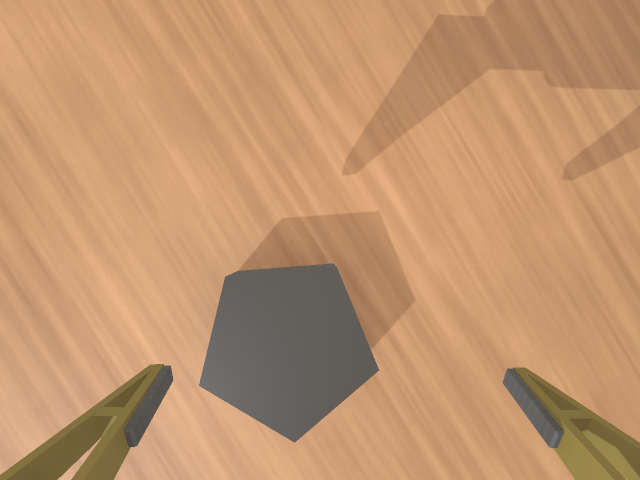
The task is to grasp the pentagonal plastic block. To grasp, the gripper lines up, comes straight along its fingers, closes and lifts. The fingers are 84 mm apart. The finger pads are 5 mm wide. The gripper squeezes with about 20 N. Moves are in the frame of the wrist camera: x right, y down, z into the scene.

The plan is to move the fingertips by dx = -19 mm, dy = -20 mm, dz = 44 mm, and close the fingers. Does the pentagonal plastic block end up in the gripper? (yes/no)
yes
